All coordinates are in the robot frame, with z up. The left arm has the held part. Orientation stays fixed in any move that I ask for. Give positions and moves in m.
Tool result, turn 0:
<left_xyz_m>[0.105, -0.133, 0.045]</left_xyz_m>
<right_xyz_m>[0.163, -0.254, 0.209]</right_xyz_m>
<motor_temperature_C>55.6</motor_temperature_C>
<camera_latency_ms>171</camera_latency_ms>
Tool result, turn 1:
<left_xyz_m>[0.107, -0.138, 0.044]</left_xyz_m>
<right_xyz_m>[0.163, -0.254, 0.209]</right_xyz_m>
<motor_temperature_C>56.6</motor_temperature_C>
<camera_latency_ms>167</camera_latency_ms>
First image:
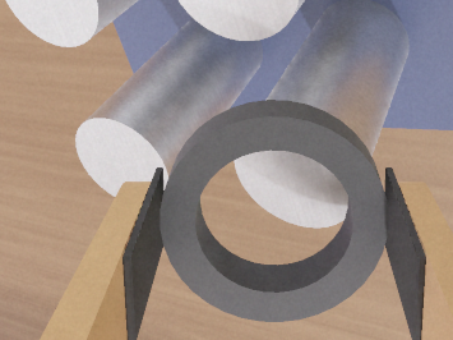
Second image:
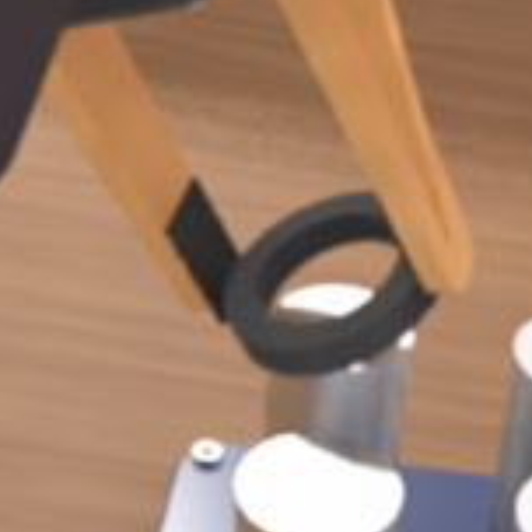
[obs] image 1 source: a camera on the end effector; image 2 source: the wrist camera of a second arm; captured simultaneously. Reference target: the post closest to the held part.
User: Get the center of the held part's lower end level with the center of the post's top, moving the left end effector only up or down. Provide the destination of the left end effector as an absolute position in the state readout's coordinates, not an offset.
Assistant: [0.107, -0.138, 0.036]
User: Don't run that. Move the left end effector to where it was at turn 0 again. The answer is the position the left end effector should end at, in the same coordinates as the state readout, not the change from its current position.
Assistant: [0.105, -0.133, 0.045]
